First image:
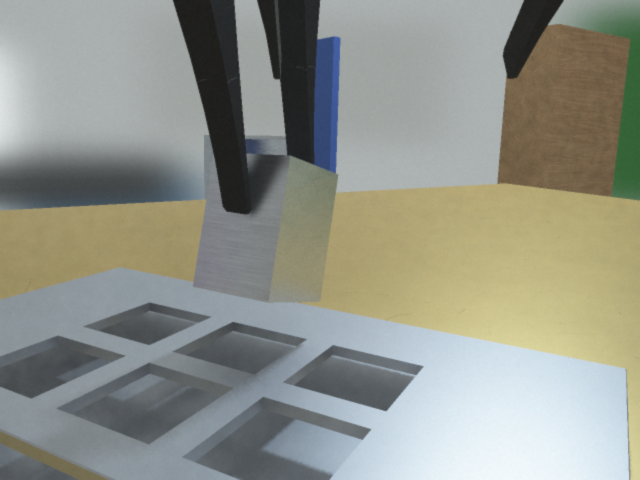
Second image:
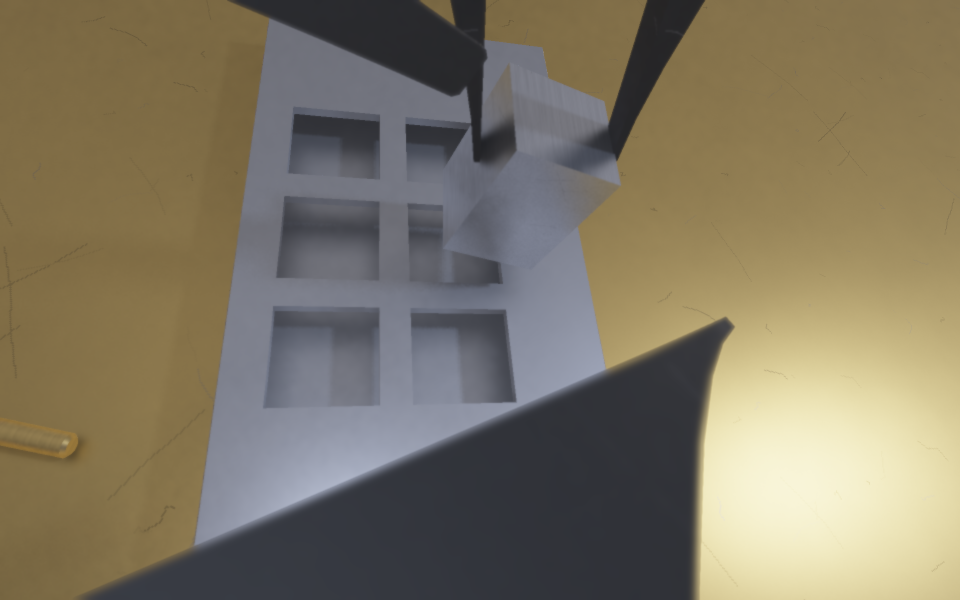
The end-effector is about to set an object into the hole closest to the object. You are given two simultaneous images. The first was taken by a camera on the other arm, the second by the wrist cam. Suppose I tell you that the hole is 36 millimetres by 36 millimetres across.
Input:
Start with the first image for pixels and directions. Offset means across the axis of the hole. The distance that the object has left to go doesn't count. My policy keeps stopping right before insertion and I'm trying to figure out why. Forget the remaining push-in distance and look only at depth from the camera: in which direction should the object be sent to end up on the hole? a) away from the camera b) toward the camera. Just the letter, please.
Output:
b
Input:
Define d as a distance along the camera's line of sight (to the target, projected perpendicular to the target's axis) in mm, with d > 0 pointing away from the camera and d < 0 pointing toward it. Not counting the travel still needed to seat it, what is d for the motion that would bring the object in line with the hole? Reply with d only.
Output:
-7.2
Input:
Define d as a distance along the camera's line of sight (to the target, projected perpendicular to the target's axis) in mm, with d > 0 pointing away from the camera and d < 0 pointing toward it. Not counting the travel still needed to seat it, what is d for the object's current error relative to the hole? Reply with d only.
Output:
7.2
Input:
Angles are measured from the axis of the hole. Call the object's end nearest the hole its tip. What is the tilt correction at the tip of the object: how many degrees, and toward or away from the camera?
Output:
12° away from the camera
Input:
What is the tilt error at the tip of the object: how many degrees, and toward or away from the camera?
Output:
12° toward the camera
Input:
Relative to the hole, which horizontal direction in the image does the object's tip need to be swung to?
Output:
Right
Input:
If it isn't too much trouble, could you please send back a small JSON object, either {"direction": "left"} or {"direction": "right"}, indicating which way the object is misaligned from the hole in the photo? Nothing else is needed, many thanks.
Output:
{"direction": "right"}
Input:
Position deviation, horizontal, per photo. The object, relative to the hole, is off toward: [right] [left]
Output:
Right
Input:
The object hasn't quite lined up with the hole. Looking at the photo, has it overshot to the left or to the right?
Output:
It has overshot to the right.
